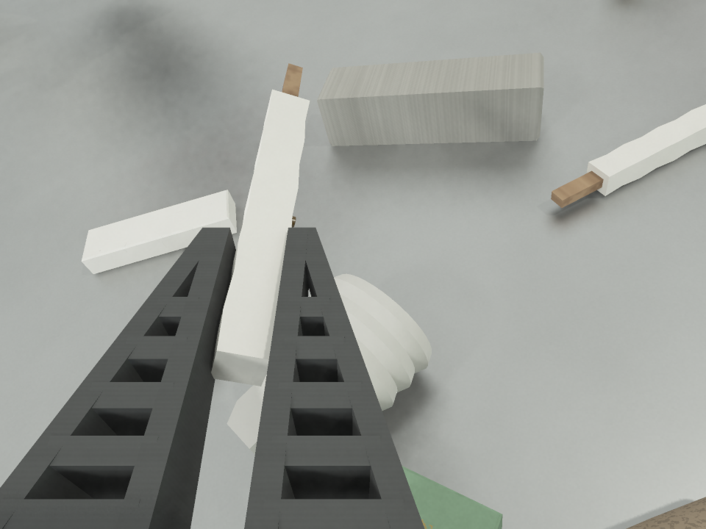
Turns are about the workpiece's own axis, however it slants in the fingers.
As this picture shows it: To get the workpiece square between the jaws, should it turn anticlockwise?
Yes
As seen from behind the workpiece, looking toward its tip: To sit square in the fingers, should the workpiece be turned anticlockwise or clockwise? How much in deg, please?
19 degrees anticlockwise
